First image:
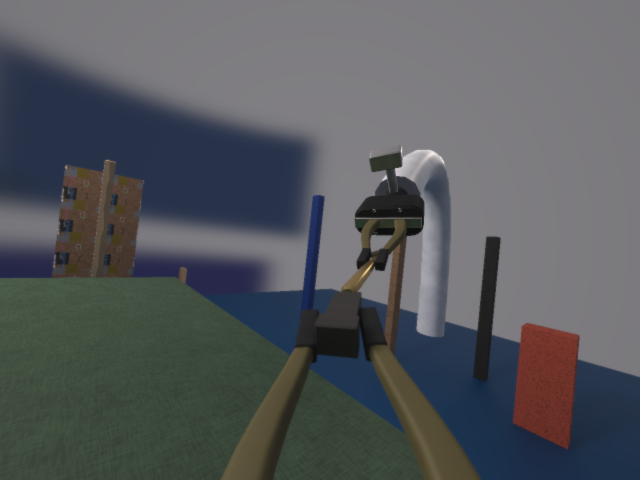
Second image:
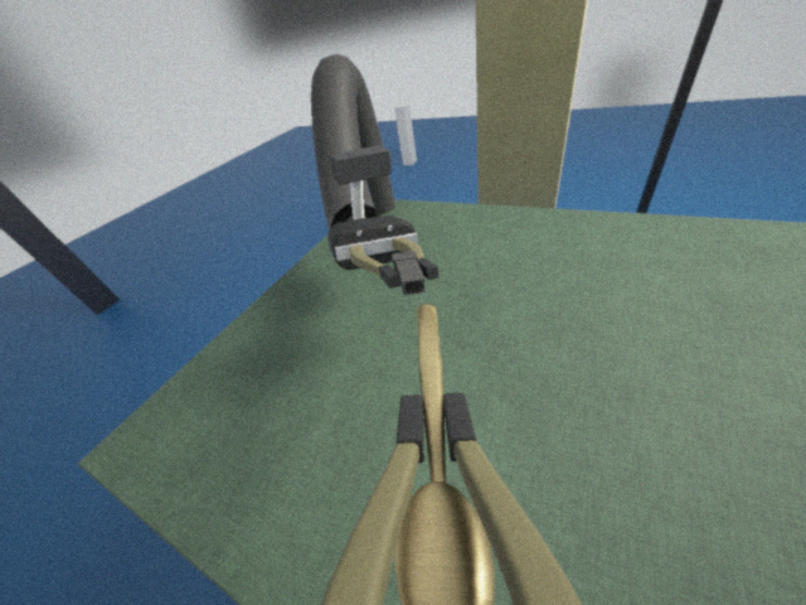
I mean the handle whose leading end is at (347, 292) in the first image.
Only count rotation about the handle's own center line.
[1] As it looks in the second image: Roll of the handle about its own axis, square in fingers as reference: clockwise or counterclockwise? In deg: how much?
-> clockwise, 8.9°
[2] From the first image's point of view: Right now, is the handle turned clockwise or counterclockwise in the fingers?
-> counterclockwise
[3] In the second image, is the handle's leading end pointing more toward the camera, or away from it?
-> away
